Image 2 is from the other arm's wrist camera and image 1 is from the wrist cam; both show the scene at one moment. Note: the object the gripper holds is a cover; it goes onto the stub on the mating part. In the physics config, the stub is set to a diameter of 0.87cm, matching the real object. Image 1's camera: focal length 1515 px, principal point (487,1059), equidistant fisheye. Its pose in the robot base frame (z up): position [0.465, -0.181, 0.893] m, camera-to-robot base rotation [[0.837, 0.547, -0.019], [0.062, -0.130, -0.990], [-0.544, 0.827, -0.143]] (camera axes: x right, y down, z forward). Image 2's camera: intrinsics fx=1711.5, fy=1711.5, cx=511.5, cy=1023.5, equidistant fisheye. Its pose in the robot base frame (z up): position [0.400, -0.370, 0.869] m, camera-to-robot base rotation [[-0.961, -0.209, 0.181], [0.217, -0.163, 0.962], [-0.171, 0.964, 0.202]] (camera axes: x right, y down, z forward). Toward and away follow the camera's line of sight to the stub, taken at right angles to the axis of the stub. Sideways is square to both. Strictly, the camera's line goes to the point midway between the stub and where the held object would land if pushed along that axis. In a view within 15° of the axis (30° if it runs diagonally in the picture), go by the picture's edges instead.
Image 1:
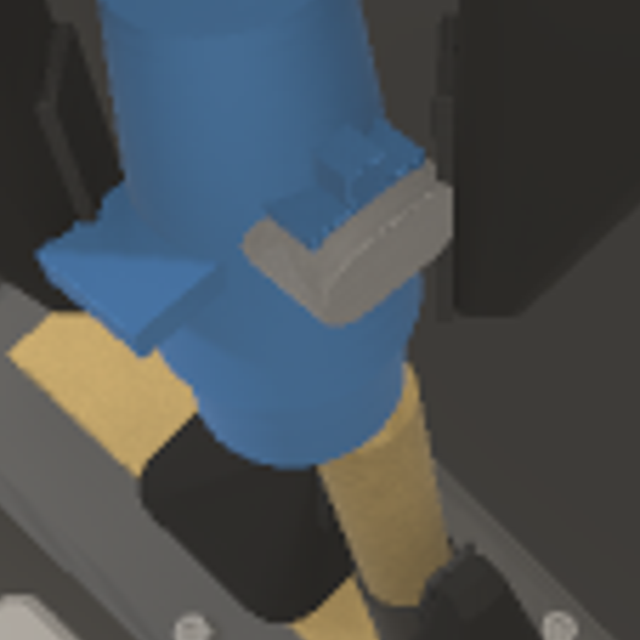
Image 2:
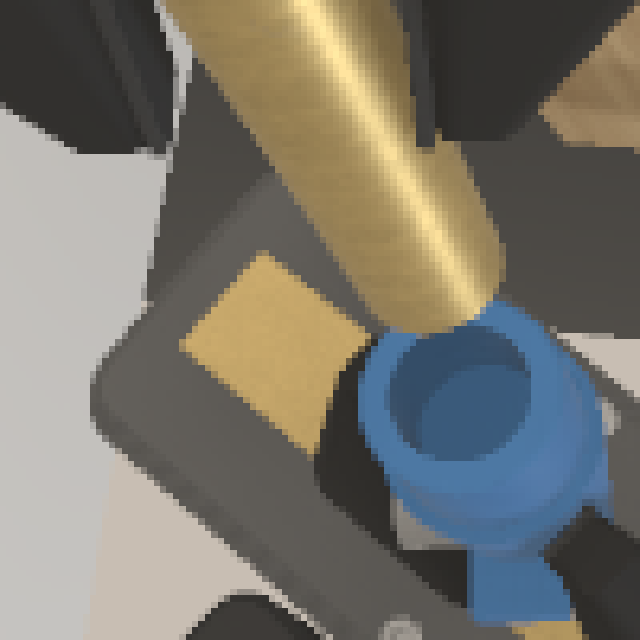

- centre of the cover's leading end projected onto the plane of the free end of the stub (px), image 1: (322,436)
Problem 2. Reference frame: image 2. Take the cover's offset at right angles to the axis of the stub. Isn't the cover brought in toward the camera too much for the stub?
Yes
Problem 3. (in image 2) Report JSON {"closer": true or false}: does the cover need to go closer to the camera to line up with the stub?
{"closer": false}
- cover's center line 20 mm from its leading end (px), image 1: (266,203)
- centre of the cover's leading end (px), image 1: (299,374)
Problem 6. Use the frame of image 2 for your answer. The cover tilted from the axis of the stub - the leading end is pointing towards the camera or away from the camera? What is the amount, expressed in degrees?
4 deg towards
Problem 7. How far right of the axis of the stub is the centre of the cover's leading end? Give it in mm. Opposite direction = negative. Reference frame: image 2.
-2.2
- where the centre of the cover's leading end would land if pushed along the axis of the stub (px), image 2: (420,327)
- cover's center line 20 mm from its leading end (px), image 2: (514,467)
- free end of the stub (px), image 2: (430,268)
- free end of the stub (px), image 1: (356,395)
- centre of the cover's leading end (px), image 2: (459,392)
